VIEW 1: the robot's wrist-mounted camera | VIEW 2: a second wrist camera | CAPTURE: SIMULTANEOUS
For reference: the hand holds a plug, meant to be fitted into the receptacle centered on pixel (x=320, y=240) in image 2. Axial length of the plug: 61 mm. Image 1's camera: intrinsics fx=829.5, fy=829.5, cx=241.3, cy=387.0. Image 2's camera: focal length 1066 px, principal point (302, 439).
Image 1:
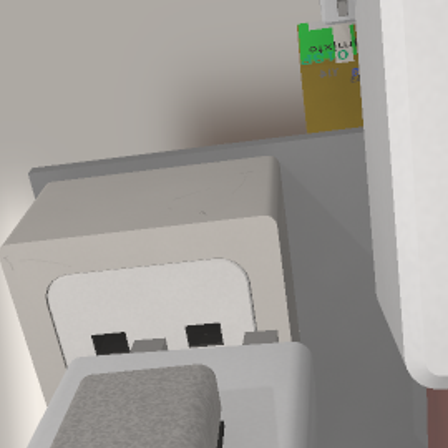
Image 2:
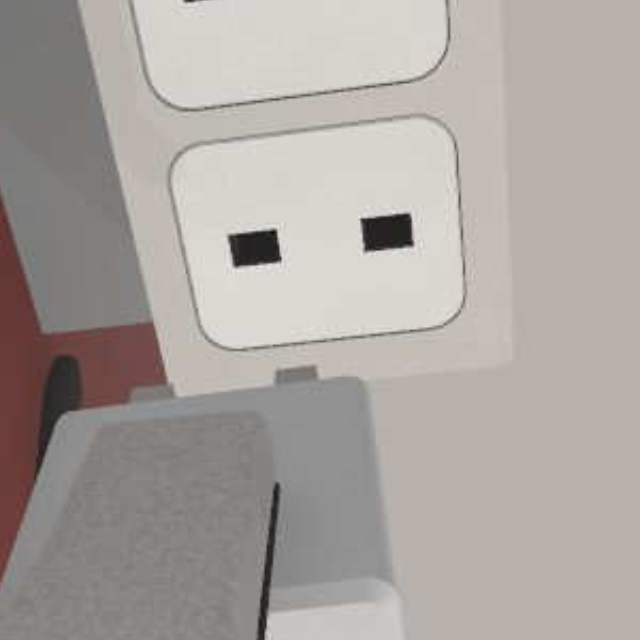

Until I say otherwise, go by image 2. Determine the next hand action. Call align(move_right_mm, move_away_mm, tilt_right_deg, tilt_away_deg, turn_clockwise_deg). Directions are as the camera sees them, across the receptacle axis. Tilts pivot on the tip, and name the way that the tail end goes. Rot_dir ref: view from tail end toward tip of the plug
align(12.1, -15.4, -3, 1, 0)
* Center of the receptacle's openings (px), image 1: (157, 339)
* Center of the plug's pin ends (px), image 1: (206, 342)
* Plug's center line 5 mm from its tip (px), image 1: (203, 355)
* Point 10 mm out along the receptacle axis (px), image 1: (151, 362)
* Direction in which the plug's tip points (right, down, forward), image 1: [0.10, -0.55, 0.83]
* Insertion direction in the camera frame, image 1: [0.05, -0.55, 0.84]
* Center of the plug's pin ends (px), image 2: (225, 386)
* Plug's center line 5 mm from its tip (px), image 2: (224, 403)
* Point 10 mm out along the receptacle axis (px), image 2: (319, 265)
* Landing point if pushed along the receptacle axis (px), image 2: (239, 315)
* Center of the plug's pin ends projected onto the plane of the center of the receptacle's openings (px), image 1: (216, 287)
